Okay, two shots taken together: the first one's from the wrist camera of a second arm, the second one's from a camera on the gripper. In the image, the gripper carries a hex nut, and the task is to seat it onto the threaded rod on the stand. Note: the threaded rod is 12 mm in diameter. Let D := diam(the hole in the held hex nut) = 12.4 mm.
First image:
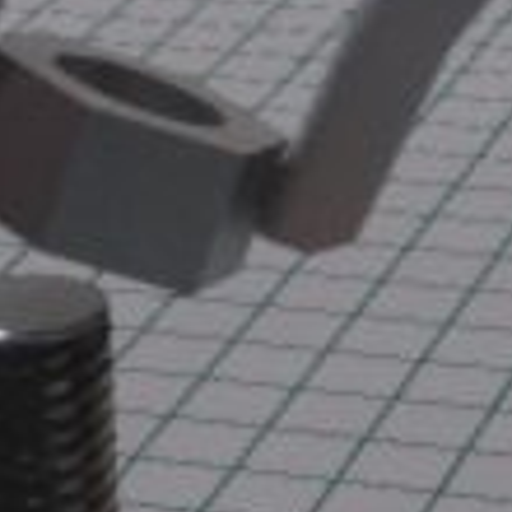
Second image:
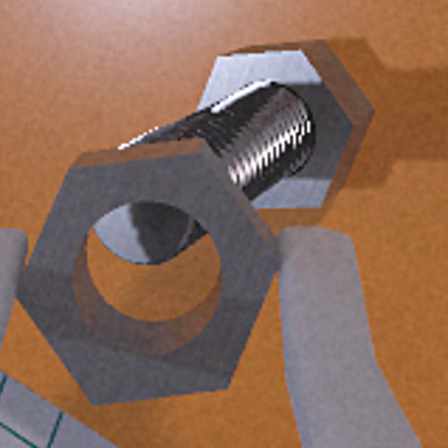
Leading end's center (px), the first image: [90, 230]
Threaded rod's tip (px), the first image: [27, 302]
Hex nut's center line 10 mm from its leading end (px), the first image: [139, 93]
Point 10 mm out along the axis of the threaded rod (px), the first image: [20, 164]
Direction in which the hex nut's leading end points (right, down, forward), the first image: [-0.34, 0.86, 0.37]
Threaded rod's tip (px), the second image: [137, 206]
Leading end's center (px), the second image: [154, 251]
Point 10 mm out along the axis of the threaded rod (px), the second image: [88, 234]
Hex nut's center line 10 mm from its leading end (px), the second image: [147, 277]
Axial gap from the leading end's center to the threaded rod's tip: 5.8 mm
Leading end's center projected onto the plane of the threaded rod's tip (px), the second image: [180, 233]
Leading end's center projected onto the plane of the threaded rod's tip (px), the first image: [93, 310]
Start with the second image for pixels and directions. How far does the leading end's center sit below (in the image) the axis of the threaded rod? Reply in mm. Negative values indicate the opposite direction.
2.1
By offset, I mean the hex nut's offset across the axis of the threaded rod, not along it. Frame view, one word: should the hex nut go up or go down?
up
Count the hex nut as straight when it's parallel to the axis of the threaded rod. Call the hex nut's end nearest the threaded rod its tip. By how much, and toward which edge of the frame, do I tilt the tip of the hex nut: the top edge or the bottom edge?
5° toward the top edge
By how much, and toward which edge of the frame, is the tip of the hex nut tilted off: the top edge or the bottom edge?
5° toward the bottom edge
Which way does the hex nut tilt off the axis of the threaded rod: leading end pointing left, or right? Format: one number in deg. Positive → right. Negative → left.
-22
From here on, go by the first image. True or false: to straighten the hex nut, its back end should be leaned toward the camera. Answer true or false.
true
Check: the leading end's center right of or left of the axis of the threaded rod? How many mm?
4.6 mm right
